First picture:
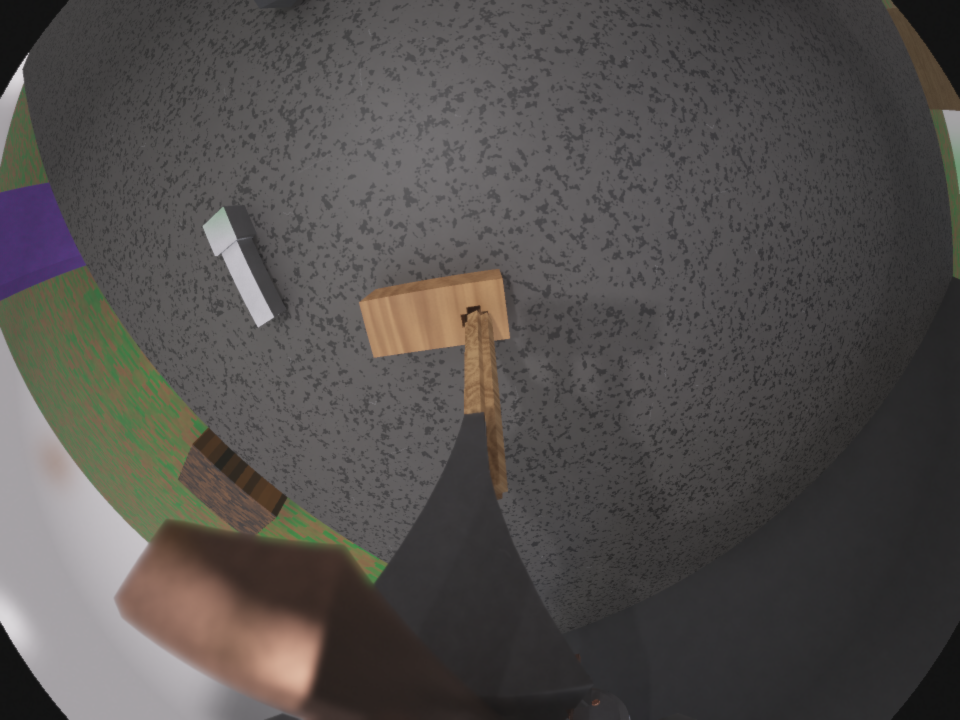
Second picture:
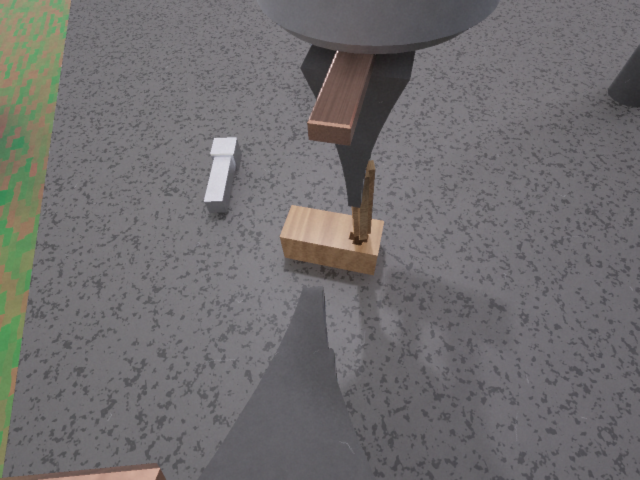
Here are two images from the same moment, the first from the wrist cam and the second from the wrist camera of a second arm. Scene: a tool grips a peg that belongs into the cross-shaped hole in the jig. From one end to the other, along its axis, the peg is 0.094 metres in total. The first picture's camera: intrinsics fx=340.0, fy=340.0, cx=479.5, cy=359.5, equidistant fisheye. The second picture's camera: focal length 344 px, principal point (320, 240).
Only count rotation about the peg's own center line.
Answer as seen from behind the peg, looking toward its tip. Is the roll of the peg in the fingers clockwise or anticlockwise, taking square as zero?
anticlockwise
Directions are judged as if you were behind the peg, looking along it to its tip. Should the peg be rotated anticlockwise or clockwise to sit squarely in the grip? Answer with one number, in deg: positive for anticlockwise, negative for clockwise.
-21
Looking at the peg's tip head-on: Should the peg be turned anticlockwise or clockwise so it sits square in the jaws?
anticlockwise
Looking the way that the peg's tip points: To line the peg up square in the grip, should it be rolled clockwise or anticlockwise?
clockwise
